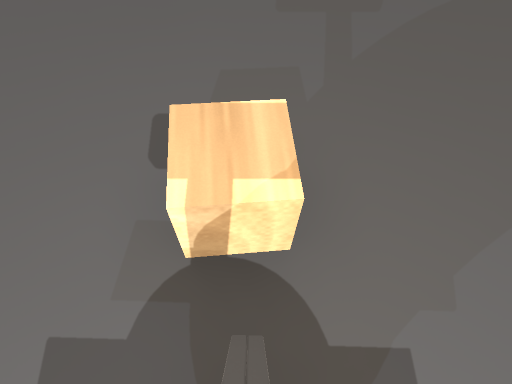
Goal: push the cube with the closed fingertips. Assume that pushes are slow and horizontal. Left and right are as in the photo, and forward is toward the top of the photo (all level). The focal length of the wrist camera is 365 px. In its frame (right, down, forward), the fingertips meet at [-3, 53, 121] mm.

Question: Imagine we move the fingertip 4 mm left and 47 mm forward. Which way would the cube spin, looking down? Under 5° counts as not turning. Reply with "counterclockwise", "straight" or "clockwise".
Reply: straight
